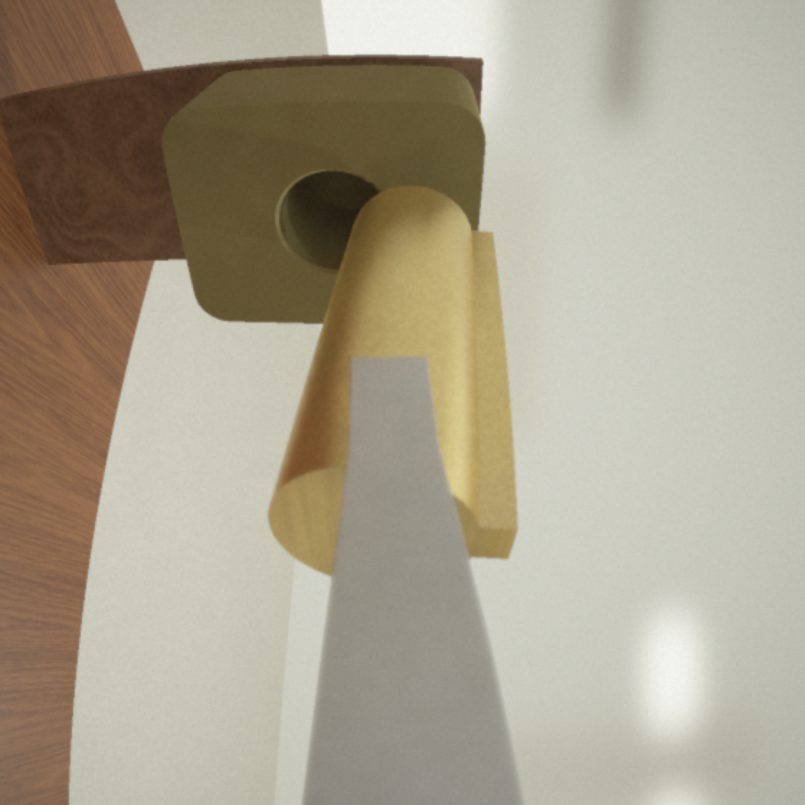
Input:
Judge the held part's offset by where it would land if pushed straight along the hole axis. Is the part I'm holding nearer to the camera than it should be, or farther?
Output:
It's nearer than it should be.
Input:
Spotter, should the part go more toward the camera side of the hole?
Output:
No
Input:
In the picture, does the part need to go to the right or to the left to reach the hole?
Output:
It needs to go to the left.
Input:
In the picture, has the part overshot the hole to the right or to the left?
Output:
It has overshot to the right.
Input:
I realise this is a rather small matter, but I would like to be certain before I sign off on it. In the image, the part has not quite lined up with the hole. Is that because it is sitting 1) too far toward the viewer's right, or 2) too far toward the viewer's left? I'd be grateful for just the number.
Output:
1
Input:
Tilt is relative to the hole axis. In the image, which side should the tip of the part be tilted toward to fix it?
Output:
Left
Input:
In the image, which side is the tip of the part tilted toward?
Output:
Right
